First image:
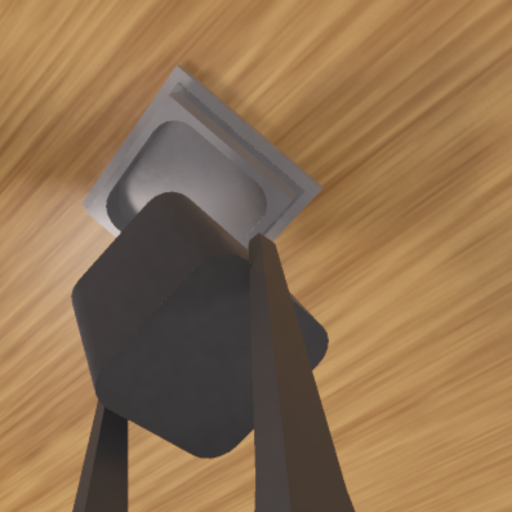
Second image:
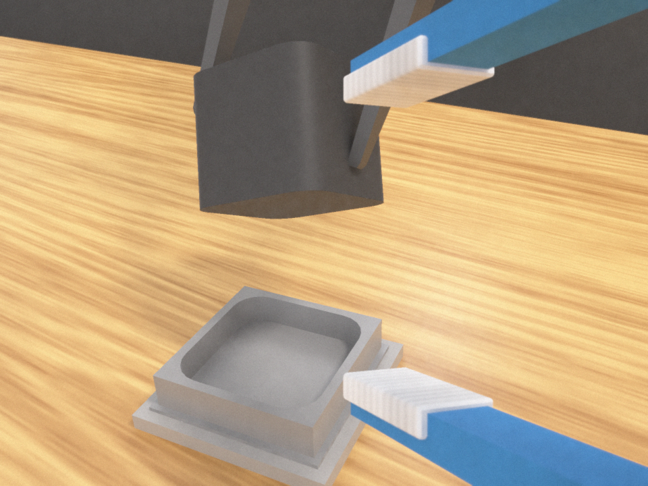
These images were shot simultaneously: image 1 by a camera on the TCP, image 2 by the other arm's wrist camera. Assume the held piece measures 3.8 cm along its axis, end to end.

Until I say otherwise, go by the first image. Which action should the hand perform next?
Swing the held piece's tail end 34° to the left and 5° toward the top of the picture, pivoting on its leading end. Turn it 7° anticlockwise, as seen from its tail end. Shift the held piece 8.9 mm to the left and 10.1 mm toward the top of the picture. Then slide it straight in.
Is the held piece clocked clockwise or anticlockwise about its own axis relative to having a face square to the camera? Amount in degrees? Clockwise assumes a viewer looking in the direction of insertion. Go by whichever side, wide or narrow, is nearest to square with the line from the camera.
19° anticlockwise
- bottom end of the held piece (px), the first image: (170, 285)
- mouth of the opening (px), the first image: (182, 206)
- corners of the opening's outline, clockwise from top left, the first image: (169, 108), (278, 201), (194, 294), (96, 211)
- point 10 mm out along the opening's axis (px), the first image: (173, 214)
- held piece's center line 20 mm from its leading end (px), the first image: (192, 322)
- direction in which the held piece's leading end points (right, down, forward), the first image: [-0.29, -0.43, 0.85]
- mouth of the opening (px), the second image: (273, 345)
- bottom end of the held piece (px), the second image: (293, 206)
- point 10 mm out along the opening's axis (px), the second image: (271, 319)
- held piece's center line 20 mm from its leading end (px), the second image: (289, 138)
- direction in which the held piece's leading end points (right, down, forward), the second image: [0.06, 0.99, -0.08]
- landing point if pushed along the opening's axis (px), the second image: (300, 324)
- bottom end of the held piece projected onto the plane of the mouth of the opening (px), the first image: (208, 237)
